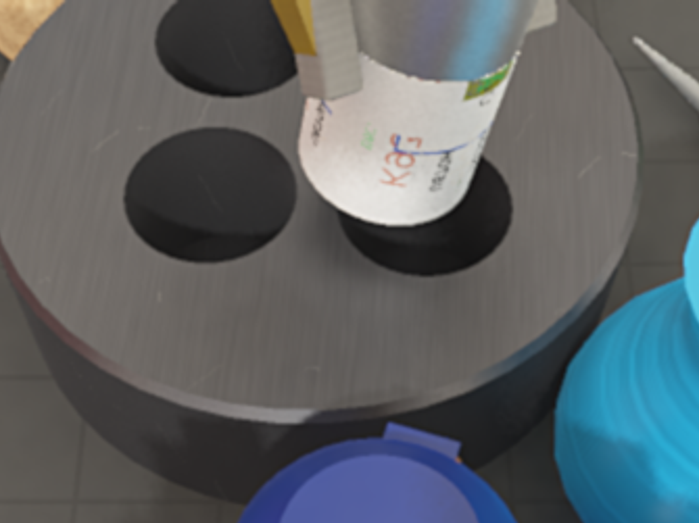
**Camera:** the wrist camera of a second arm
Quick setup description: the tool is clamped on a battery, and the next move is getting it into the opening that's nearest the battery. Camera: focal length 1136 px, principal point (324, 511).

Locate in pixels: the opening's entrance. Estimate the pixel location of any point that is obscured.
(424, 205)
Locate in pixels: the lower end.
(385, 157)
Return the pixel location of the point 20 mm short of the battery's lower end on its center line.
(408, 74)
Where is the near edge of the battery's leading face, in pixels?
(380, 224)
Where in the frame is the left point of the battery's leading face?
(299, 141)
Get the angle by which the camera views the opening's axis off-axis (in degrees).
40
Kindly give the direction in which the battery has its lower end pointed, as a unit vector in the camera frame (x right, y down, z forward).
[-0.16, 0.45, 0.88]
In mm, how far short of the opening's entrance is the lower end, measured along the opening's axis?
8.3 mm
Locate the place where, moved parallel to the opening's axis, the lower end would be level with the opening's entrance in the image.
(383, 187)
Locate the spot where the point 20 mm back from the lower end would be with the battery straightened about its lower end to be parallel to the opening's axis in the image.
(389, 76)
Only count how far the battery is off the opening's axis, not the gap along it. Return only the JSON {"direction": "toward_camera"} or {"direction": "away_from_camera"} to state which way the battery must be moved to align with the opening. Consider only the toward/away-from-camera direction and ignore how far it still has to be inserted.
{"direction": "toward_camera"}
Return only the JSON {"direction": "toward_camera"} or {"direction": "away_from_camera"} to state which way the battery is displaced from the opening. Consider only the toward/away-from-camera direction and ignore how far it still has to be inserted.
{"direction": "away_from_camera"}
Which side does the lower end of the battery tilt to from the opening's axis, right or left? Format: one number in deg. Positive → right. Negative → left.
-10
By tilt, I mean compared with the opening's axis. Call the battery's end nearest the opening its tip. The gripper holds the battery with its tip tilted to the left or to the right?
The tip is tilted to the left.
